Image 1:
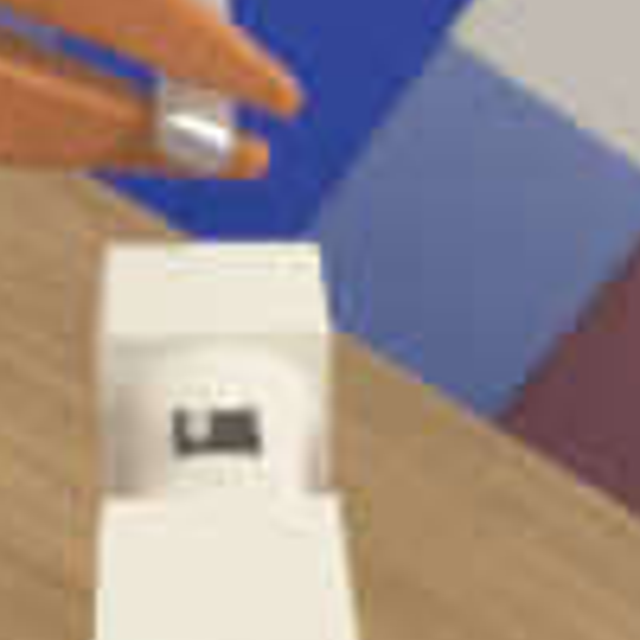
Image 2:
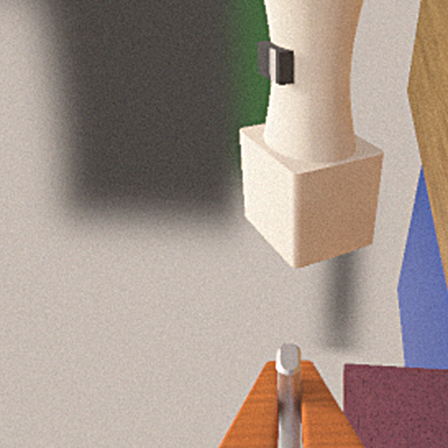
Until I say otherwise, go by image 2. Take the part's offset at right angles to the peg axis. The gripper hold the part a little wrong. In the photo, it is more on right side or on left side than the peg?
Right side
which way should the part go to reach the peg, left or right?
left
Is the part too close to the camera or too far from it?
Too far
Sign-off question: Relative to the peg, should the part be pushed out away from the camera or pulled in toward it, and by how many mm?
In toward the camera, 3.3 mm
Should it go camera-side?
Yes.
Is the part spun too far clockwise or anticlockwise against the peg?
anticlockwise
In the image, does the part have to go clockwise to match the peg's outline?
Yes.
